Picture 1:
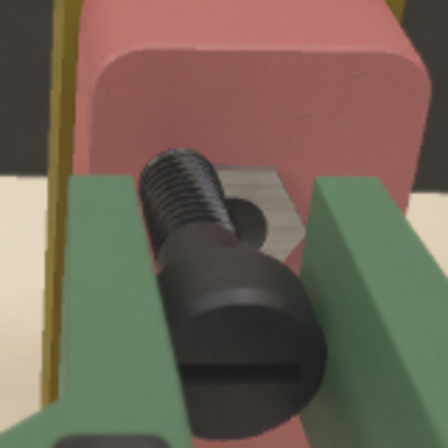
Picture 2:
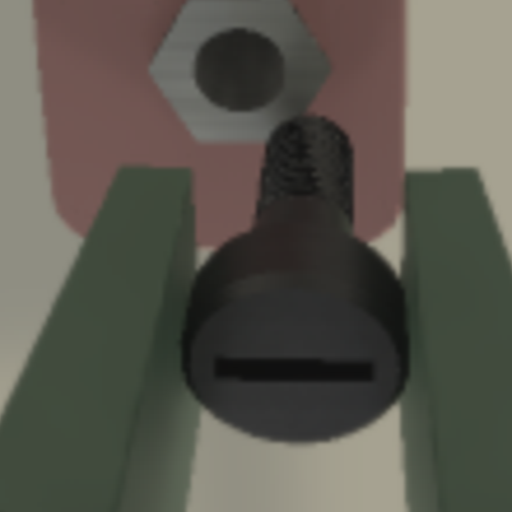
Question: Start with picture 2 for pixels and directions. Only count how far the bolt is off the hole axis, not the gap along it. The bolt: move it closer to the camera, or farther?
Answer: Closer
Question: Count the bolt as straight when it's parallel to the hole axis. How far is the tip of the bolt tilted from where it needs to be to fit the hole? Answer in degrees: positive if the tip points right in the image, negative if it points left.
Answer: +2°
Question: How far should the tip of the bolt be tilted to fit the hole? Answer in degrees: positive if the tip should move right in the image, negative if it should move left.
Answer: -2°
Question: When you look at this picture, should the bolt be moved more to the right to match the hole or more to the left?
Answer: left
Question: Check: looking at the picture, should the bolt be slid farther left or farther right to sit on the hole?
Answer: Farther left
